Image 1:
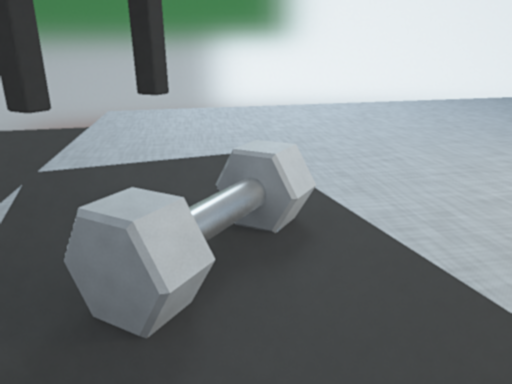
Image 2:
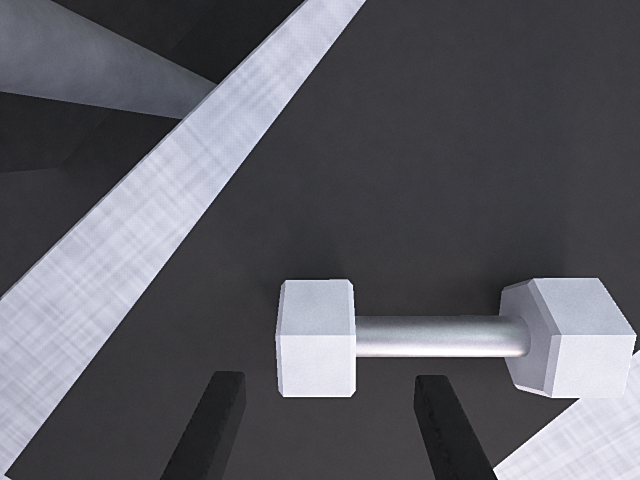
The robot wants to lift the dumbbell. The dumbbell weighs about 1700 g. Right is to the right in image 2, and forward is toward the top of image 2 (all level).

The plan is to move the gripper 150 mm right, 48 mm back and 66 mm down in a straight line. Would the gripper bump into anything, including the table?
Yes
